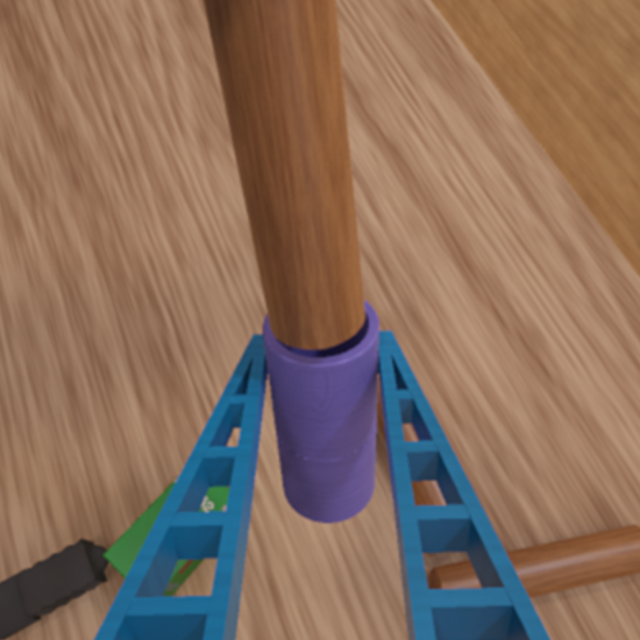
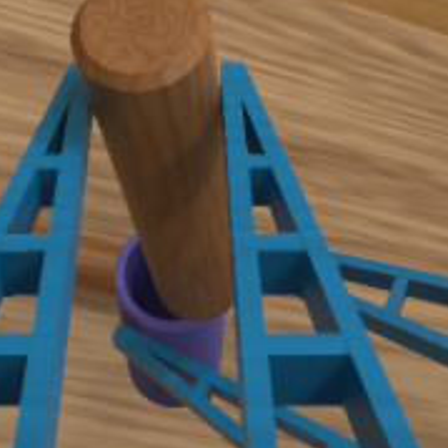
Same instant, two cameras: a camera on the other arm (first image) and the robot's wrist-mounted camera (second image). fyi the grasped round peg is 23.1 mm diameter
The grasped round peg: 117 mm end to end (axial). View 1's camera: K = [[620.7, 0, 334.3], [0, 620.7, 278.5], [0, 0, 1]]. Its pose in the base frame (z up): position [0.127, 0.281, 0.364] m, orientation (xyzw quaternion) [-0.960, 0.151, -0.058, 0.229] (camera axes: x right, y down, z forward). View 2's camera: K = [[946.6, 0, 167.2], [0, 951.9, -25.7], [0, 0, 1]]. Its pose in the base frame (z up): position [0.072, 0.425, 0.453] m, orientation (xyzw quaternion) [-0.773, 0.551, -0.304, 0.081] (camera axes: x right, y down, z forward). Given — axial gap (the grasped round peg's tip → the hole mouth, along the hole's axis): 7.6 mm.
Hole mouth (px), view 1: [320, 323]
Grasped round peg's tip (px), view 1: [318, 324]
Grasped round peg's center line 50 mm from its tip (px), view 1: [288, 125]
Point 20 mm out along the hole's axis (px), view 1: [317, 261]
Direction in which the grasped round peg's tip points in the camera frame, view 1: [0.10, 0.82, 0.56]
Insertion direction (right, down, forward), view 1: [0.02, 0.79, 0.62]
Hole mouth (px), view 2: [171, 273]
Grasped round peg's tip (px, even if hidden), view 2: [200, 278]
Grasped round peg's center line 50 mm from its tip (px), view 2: [180, 196]
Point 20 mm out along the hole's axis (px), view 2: [170, 241]
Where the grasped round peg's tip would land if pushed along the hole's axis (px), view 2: [200, 289]
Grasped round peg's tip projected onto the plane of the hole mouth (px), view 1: [319, 346]
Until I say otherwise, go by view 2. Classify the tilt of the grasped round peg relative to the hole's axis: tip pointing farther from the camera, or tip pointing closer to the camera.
Farther
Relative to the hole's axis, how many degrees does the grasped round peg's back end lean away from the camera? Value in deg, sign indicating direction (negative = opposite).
-2
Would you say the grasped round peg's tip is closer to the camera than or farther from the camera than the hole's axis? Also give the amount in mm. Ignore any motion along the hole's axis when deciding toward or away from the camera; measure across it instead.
Closer, 4.4 mm
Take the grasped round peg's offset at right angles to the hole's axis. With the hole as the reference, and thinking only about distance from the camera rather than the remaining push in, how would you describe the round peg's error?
Closer to the camera than the target
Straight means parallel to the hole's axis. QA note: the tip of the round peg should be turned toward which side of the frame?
Left
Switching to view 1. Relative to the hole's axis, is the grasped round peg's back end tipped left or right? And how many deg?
Left, 4°
